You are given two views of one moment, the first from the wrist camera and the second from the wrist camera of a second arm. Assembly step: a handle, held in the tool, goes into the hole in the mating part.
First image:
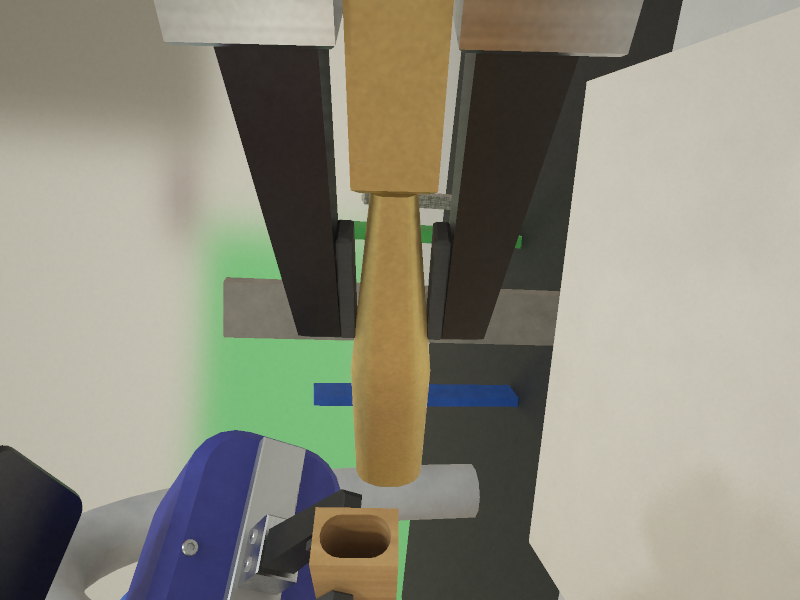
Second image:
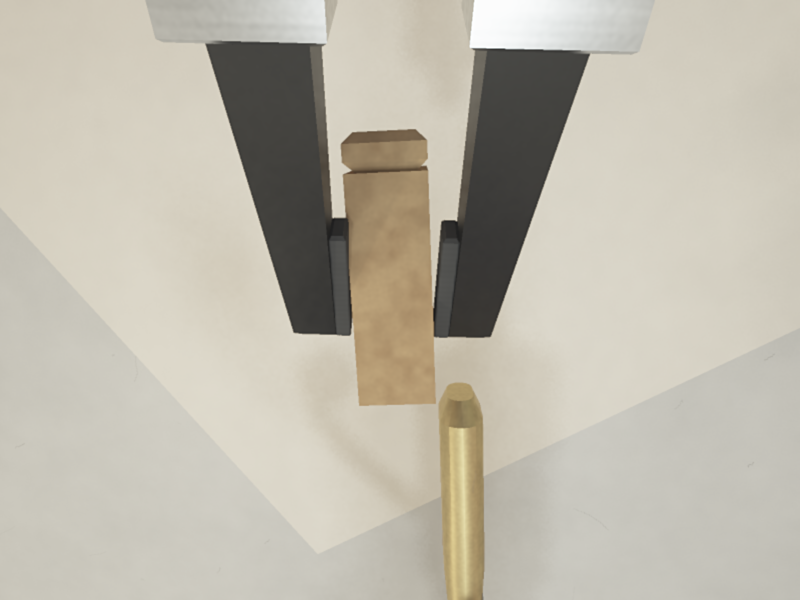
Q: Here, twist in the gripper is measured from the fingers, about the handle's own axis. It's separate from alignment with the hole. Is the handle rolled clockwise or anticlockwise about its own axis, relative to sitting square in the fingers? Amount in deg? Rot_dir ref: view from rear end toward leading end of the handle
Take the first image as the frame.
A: 0 degrees
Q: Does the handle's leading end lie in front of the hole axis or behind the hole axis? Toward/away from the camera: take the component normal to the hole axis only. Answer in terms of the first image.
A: Behind
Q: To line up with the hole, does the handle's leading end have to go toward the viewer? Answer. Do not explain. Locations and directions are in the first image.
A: Yes
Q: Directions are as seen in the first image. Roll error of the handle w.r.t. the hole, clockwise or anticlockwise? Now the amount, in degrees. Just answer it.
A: 0 degrees
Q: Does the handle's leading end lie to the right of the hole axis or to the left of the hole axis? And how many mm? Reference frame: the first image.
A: Right, 7.2 mm
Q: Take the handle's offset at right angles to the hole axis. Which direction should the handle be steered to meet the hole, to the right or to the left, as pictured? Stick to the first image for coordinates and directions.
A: It should be steered to the left.
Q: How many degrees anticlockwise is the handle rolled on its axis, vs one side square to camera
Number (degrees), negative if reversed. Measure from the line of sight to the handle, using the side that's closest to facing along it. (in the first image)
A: 0
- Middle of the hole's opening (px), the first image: (355, 535)
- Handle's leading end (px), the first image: (388, 476)
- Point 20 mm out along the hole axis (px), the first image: (352, 488)
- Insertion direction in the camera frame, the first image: [-0.02, 0.72, 0.69]
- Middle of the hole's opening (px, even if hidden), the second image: (399, 382)
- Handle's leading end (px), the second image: (459, 391)
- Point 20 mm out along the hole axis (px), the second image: (404, 483)
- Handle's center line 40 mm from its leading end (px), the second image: (463, 572)
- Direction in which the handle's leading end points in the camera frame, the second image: [-0.05, -0.96, -0.26]
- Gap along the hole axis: 5.0 mm
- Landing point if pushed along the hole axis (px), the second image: (459, 365)
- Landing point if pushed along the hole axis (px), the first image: (388, 488)
